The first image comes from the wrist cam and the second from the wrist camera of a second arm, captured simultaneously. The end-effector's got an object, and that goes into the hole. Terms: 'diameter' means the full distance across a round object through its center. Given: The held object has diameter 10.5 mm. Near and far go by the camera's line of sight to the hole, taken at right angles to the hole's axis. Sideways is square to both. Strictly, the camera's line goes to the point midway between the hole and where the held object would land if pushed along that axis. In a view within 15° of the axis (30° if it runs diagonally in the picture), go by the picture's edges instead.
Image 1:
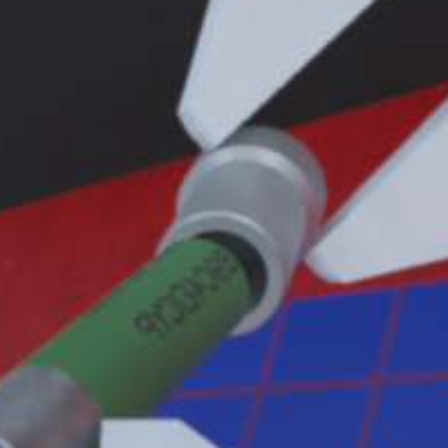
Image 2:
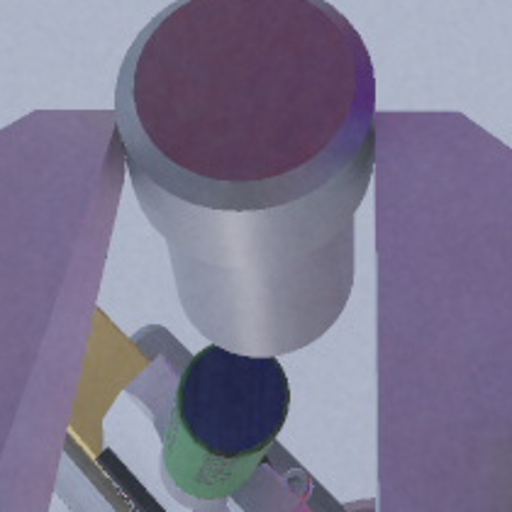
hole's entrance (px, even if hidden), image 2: (265, 270)
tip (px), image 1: (201, 286)
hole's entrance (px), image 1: (219, 276)
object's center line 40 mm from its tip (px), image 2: (206, 457)
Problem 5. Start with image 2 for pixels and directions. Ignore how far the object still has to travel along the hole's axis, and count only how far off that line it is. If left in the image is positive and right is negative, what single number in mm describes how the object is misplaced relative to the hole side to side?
+4 mm
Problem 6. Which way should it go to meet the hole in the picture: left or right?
Right
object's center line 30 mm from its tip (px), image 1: (62, 413)
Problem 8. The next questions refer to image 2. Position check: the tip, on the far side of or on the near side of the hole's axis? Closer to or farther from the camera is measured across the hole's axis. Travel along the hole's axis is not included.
near side
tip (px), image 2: (233, 396)
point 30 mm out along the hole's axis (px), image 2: (278, 391)
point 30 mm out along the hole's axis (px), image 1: (167, 391)
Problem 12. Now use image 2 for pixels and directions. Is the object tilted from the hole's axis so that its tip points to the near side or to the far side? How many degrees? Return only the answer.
near side, 11 degrees
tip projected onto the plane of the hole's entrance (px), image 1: (229, 229)
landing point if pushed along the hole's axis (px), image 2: (221, 324)
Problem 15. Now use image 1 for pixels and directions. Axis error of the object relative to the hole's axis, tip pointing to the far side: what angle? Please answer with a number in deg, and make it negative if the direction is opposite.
-5
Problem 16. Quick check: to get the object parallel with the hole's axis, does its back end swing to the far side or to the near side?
near side
